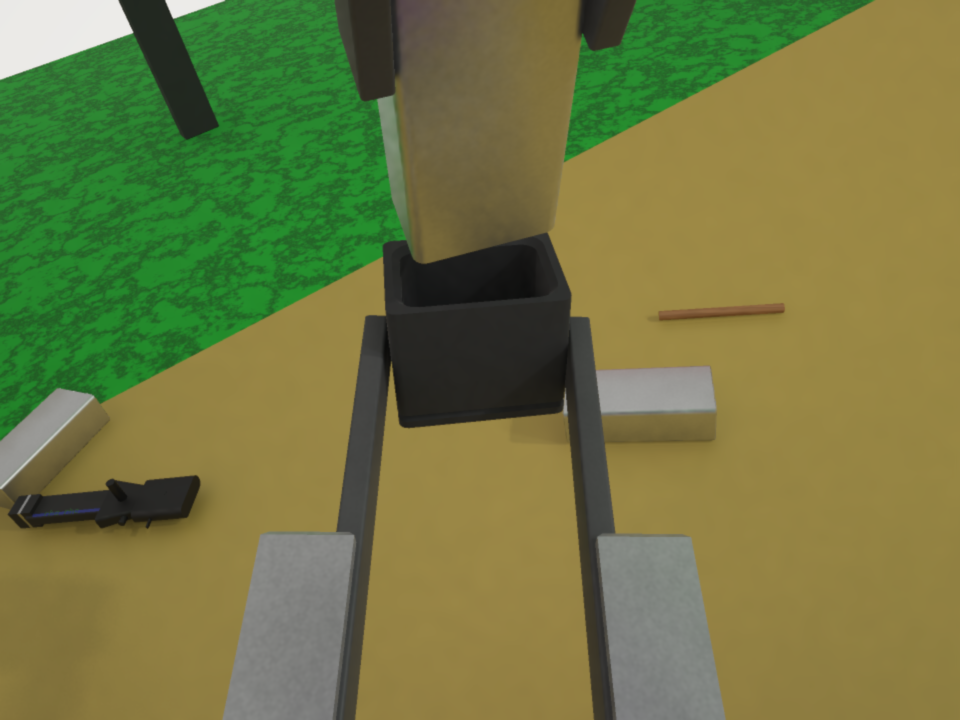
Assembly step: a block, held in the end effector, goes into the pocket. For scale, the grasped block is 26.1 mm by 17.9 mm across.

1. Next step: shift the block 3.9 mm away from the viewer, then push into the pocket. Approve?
Not yet. Swing the block's rear end 21.9° away from the viewer, pivoting on its tip. Turn it 10.9° clockwise, as seen from its rear end. Then make that move, and slide it straight in.
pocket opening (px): (472, 268)
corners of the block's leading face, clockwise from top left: (392, 192), (522, 161), (554, 229), (417, 265)
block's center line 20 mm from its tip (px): (471, 126)
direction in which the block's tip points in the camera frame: [-0.01, 0.48, 0.88]
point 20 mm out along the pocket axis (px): (469, 173)

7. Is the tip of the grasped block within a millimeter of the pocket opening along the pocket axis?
no
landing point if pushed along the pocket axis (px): (474, 279)
